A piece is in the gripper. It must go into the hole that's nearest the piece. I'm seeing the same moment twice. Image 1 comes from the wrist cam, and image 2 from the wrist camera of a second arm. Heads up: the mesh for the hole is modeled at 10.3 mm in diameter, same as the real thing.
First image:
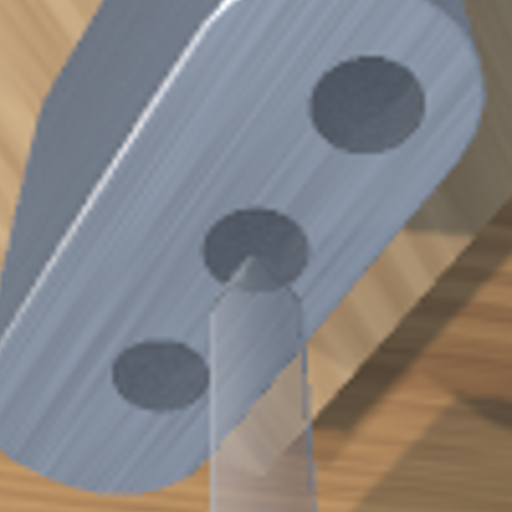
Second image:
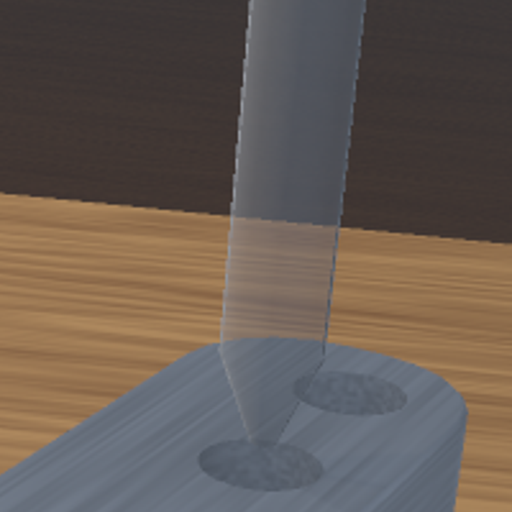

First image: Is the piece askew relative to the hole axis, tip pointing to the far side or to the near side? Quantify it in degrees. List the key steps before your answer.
If it were straight, the piece would be seen about 38° from end-on
It's seen about 38° from end-on
Its tail end leans 38 - 38 = 0°
So: 0°
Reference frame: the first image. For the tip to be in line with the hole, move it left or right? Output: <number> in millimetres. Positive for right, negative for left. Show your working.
Tip at (256, 263), hole at (255, 251)
Gap along the axis ≈ 2.0 mm
Pushed straight in, it lands at (255, 251)
Its miss has a component of 0.1 px right
Scale that way ≈ 10.43 px/mm
Offset = 0.1 / 10.43 = 0.0 mm
So: 0.0
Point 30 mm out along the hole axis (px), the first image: (258, 482)
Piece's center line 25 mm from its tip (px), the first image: (261, 454)
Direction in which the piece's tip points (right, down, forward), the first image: [-0.04, -0.70, 0.71]
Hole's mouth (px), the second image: (260, 464)
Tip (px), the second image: (262, 442)
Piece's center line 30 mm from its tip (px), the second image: (300, 70)
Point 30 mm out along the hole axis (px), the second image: (294, 97)
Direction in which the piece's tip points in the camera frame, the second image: [-0.10, 0.88, 0.46]
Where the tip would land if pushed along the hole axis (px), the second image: (260, 464)
